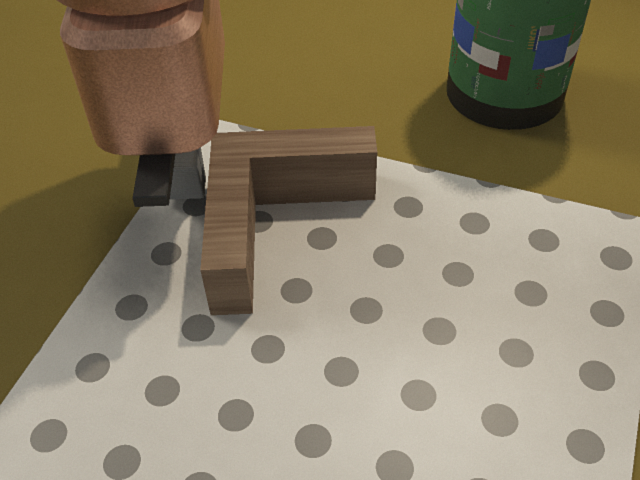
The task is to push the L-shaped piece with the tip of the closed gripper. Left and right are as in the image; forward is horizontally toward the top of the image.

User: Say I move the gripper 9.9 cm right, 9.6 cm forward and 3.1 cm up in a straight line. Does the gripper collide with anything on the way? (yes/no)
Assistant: yes
